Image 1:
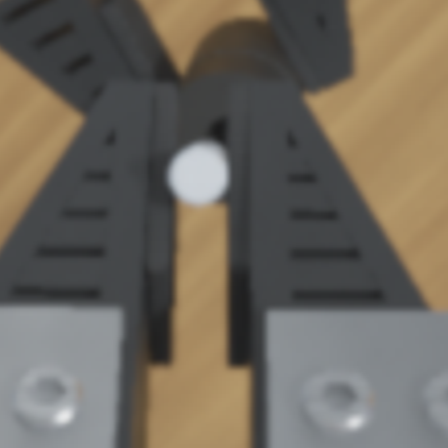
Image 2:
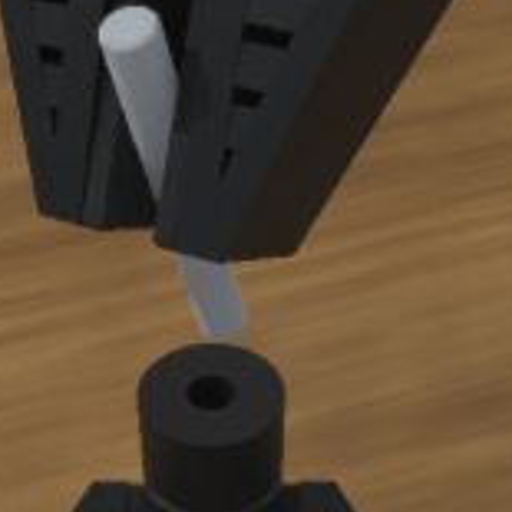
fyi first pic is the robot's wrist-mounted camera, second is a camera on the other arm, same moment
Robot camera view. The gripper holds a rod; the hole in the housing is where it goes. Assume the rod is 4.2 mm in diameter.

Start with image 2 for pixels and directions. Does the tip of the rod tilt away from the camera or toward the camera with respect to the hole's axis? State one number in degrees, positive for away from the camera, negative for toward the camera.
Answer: +11
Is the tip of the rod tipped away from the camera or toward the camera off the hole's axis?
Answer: away
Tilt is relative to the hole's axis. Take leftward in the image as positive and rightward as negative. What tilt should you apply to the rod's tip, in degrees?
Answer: 11°
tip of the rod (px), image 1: (206, 164)
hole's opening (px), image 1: (228, 139)
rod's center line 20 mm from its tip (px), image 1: (201, 171)
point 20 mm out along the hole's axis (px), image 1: (210, 201)
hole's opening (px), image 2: (211, 392)
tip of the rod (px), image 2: (223, 323)
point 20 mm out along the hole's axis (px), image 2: (206, 211)
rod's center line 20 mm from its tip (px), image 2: (170, 156)
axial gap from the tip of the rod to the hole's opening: 8.9 mm
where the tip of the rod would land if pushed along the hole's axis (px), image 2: (224, 397)
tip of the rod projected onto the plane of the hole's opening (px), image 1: (214, 139)
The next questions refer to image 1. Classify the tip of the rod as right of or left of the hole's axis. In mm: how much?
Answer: 1.4 mm left
